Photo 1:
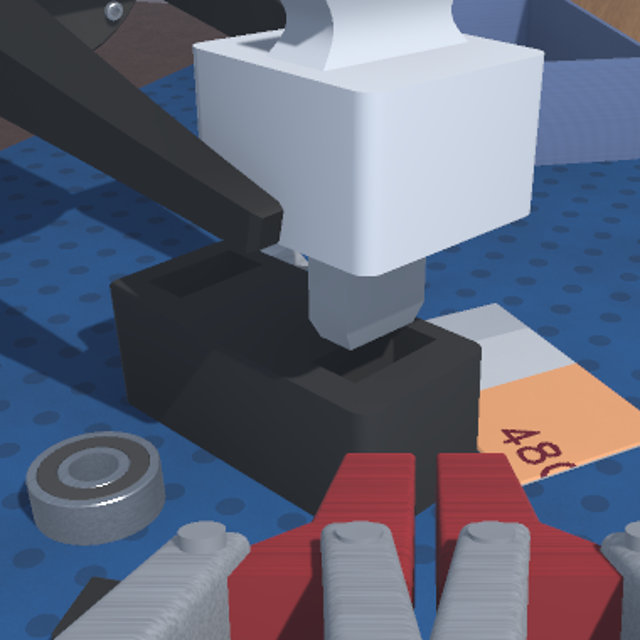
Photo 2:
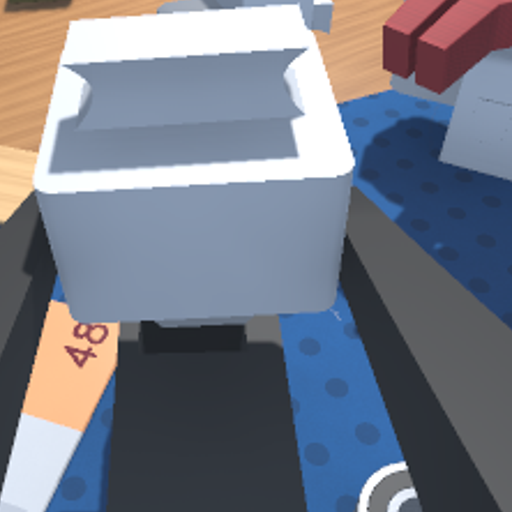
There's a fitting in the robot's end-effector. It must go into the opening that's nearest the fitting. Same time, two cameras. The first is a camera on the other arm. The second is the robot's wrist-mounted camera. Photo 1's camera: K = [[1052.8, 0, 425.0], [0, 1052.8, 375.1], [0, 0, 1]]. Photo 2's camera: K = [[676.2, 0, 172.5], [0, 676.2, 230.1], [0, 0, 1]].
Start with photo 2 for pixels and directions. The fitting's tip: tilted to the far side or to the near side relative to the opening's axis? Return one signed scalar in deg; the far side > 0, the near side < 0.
0
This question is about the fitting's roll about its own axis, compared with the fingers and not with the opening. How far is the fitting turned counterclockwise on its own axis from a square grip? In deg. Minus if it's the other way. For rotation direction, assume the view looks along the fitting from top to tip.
0
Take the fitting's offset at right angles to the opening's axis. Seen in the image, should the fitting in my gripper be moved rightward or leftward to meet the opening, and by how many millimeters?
Leftward, 3 mm
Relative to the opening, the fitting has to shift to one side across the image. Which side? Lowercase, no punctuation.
left
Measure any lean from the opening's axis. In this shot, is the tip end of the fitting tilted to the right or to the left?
It's tilted to the right.
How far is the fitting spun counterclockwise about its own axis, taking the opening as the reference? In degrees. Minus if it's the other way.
0
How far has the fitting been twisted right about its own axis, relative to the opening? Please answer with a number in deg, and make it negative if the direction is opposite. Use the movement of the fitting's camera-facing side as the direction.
0
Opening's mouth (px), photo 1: [375, 350]
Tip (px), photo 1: [367, 328]
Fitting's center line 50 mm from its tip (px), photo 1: [370, 100]
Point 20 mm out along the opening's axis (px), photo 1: [374, 269]
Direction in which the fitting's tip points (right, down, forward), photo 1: [-0.04, 0.87, 0.48]
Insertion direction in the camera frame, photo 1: [-0.01, 0.86, 0.51]
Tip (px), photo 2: [203, 310]
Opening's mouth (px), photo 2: [192, 330]
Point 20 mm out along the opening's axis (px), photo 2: [190, 275]
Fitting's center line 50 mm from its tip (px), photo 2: [191, 143]
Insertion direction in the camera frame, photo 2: [0.04, 0.72, 0.69]
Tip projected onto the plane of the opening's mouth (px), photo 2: [203, 328]
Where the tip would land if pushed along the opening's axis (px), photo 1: [368, 355]
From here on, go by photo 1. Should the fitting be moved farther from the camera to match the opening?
Yes
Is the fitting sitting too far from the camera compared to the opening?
No
